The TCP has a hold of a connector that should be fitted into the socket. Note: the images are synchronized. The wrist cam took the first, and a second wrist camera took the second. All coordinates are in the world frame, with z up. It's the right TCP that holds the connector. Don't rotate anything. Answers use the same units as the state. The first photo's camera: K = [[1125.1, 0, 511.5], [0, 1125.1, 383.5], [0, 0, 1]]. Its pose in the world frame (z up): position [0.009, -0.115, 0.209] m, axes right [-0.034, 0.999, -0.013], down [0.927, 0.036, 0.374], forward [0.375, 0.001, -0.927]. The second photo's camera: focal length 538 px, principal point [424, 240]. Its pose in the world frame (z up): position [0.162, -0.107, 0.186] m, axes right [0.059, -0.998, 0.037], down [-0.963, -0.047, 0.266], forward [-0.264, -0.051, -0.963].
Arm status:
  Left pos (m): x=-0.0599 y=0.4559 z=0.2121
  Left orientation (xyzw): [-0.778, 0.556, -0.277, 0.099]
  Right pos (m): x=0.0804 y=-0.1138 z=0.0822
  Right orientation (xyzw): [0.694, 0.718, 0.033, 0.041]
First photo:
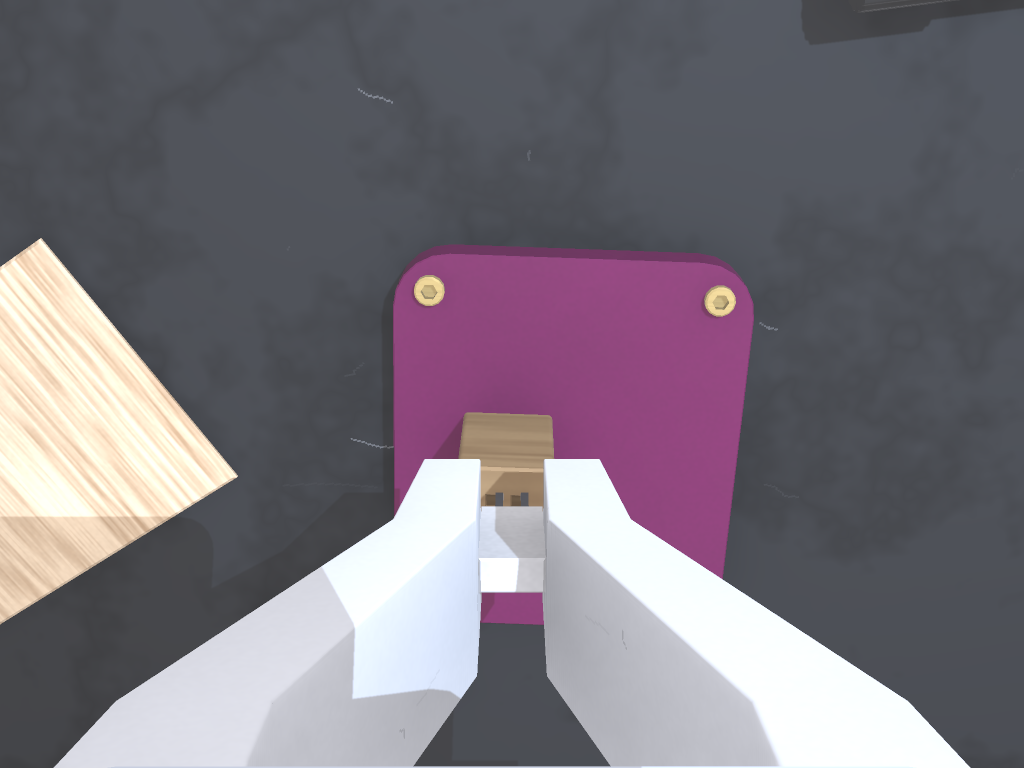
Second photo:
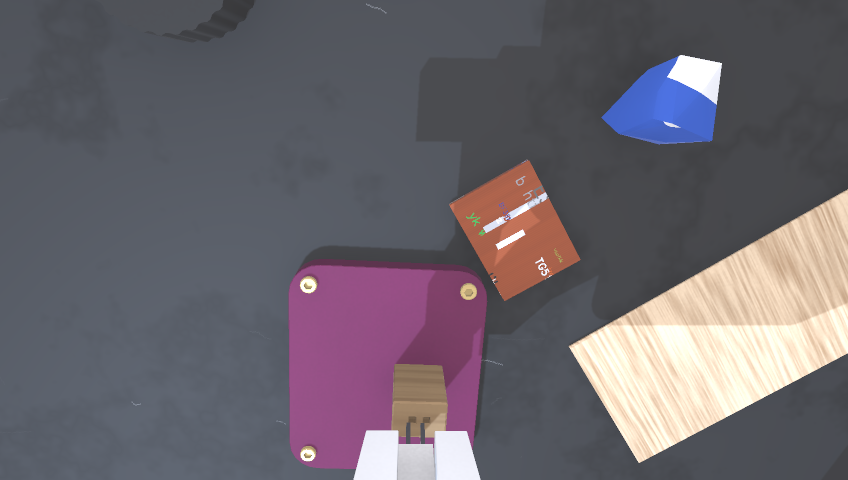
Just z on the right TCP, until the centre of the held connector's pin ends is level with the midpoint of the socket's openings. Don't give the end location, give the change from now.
x=0.0000 y=0.0000 z=-0.0002
